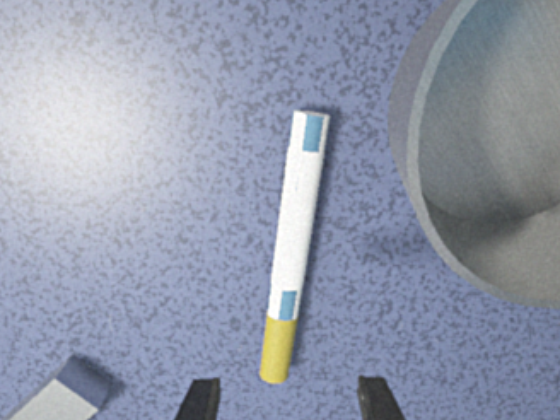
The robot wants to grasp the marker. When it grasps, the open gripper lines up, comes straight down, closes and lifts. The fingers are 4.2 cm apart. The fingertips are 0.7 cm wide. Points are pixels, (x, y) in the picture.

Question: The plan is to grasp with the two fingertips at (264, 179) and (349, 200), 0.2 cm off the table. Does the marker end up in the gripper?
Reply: Yes.
